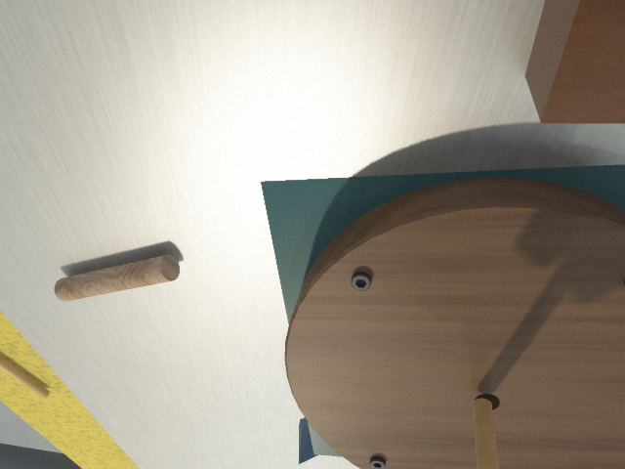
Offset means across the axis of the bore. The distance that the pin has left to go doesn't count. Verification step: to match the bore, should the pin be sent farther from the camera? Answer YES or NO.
YES
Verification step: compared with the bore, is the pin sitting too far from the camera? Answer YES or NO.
NO
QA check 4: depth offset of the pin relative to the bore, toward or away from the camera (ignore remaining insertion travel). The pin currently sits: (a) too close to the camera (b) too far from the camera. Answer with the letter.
a
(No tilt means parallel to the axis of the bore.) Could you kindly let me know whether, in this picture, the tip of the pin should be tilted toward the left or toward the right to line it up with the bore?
The tip should be tilted toward the left.
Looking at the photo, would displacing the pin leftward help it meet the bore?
No
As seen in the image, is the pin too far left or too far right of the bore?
Too far left
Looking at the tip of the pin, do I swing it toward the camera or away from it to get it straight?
Away
